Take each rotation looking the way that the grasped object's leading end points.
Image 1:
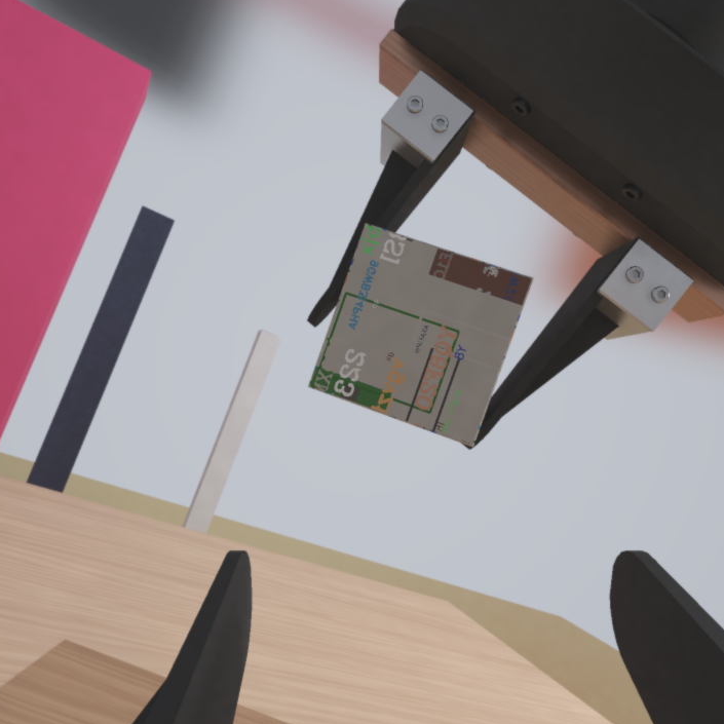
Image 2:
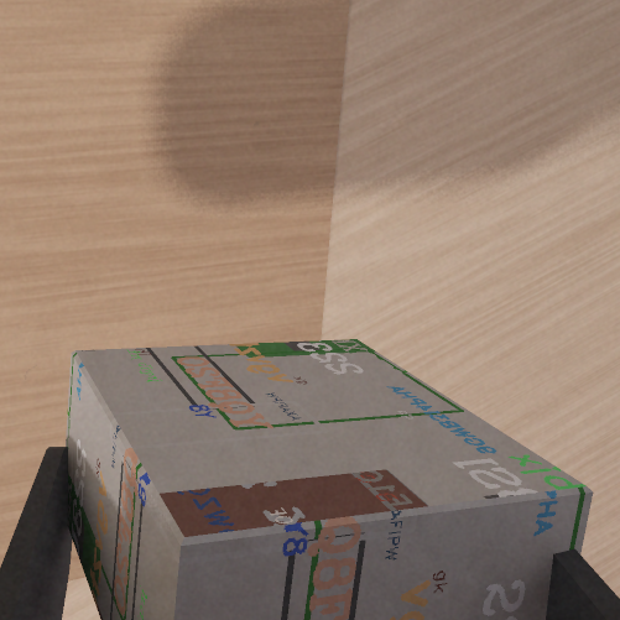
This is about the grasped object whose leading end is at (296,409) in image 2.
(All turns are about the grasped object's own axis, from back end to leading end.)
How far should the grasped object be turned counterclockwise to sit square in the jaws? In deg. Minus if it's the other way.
19

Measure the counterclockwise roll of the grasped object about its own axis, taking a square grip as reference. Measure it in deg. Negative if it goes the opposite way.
-19
